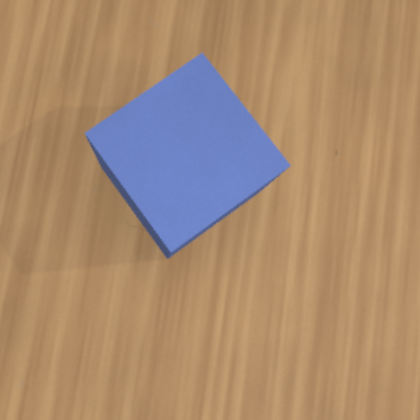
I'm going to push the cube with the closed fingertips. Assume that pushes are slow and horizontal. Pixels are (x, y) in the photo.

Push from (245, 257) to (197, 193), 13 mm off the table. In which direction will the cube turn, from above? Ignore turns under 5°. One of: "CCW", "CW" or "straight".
straight
